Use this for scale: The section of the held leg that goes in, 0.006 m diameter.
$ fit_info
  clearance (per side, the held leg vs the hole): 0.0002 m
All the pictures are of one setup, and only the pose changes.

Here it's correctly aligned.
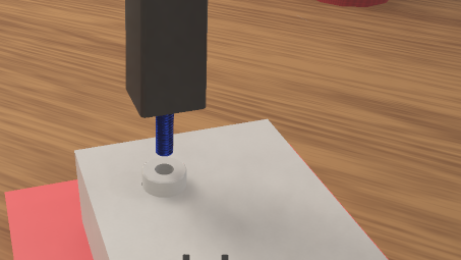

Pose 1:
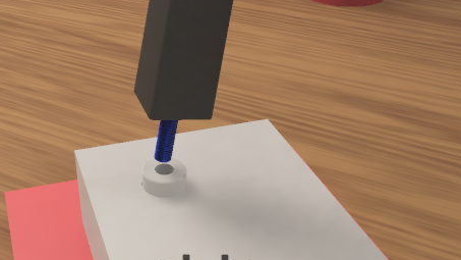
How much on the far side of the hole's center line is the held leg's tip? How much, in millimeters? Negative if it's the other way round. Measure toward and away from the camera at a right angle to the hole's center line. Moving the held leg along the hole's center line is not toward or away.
1.2
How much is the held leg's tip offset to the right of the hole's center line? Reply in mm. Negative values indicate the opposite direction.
-0.6
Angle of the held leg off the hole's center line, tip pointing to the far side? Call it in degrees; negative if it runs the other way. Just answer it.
-3
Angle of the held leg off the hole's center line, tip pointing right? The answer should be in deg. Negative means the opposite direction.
-8
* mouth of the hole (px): (164, 169)
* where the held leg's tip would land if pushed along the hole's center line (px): (162, 167)

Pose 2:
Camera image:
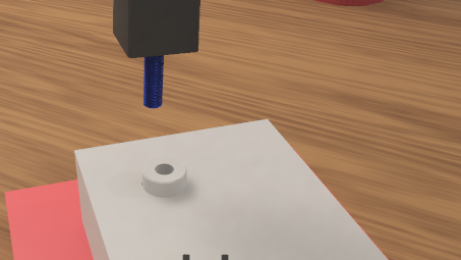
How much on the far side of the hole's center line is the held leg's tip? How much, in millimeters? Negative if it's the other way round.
-1.2
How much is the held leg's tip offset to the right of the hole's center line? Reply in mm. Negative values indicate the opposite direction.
-3.7
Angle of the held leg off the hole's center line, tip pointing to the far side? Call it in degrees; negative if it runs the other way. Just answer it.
-1
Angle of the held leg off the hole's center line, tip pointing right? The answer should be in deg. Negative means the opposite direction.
-2
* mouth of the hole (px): (164, 169)
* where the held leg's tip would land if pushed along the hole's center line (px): (153, 171)

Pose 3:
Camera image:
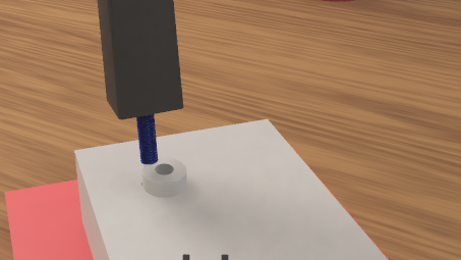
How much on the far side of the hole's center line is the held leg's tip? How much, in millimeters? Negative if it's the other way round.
-1.2
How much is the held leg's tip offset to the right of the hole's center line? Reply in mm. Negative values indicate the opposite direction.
-5.0
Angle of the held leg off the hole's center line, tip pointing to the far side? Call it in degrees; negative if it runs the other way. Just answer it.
-9
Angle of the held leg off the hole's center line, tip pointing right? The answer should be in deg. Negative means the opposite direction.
4
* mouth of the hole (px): (164, 169)
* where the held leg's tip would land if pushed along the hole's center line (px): (149, 171)
